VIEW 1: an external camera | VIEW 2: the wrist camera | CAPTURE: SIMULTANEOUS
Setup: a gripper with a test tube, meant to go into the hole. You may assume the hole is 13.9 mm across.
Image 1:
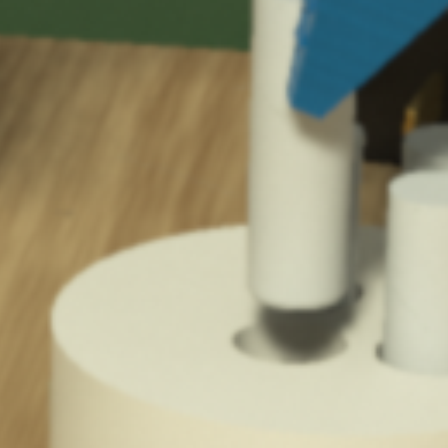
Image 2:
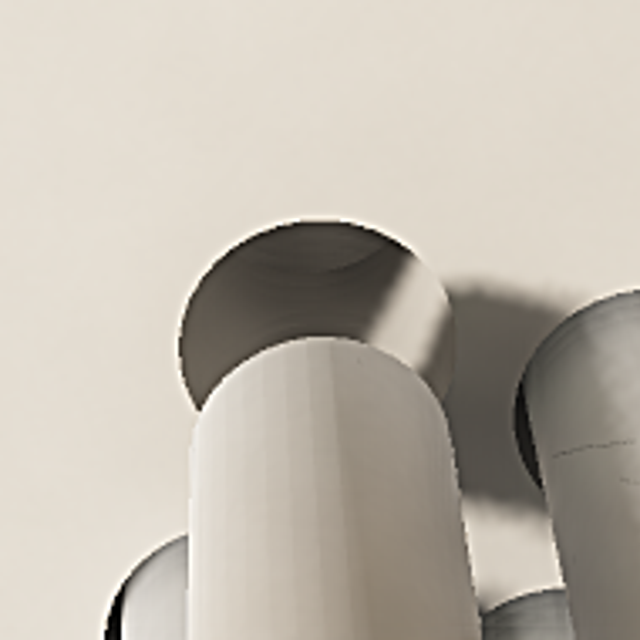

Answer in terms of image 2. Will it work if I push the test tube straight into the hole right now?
Yes. It's lined up and straight, so push it straight in.
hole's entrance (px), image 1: [289, 342]
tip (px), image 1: [296, 292]
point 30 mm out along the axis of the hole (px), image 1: [298, 102]
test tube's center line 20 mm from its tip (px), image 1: [301, 132]
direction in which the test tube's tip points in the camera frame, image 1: [-0.04, 0.92, 0.40]
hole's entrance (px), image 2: [318, 347]
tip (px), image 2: [320, 442]
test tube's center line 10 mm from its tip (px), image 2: [330, 597]
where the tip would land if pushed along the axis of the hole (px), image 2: [314, 357]
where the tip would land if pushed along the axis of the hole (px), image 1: [294, 342]
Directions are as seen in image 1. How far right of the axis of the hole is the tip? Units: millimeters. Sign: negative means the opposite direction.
0.6
